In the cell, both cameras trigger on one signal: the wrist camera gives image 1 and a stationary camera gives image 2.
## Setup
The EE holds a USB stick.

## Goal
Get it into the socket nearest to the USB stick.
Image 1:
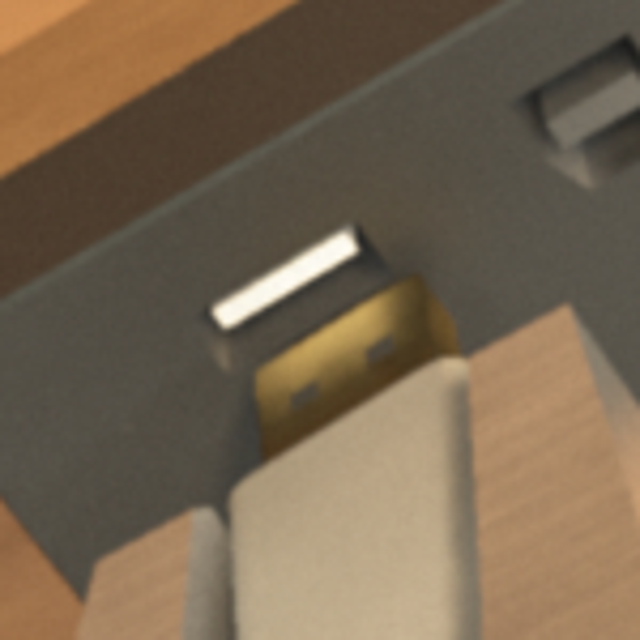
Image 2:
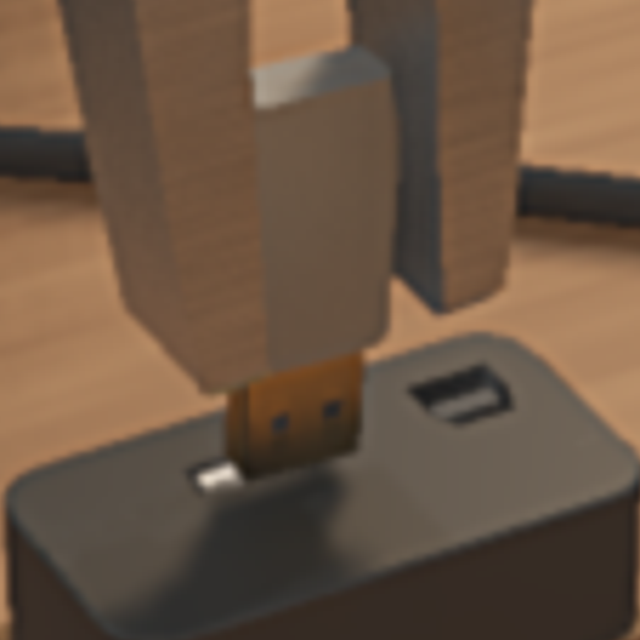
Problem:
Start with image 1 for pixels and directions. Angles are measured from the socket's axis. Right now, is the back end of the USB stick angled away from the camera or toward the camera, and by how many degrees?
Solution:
Toward the camera, 2 degrees

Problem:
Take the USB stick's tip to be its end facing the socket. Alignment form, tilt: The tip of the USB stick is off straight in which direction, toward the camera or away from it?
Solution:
The tip is off straight by 2° away from the camera.

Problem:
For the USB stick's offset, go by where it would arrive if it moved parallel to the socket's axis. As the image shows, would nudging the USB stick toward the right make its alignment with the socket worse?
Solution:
Yes

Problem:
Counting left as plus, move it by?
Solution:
3.7 mm

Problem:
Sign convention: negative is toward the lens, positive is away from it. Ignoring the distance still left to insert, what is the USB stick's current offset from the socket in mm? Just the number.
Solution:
2.2

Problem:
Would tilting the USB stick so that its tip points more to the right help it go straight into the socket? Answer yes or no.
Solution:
yes

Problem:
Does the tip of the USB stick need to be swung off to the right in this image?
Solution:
Yes.
